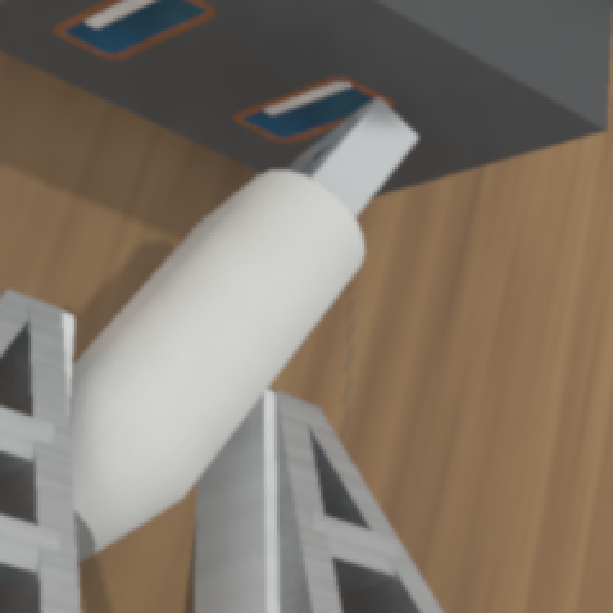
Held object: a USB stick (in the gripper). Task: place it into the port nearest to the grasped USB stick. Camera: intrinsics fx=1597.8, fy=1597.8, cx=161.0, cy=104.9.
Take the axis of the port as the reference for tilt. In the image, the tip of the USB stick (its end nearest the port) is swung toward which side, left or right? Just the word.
right

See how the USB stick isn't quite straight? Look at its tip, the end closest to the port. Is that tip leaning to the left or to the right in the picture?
Right

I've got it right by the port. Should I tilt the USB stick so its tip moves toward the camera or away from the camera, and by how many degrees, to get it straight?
Tip toward the camera, 22.7°

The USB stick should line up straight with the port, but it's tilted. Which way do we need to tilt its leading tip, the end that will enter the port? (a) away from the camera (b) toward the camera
b

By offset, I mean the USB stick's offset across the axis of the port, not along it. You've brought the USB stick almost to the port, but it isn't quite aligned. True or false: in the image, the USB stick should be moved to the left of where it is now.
True

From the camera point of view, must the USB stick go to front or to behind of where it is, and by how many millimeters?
To behind, 4.6 mm

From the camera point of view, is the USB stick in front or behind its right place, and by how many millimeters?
In front, 4.6 mm

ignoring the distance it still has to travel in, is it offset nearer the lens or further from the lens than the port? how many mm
nearer the lens, 4.6 mm

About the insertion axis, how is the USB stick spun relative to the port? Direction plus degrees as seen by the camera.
CCW 13.4°

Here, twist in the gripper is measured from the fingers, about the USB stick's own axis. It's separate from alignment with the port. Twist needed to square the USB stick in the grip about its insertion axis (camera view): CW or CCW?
CW

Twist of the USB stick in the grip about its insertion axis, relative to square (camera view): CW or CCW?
CCW

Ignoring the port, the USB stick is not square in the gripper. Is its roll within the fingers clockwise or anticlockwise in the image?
Anticlockwise
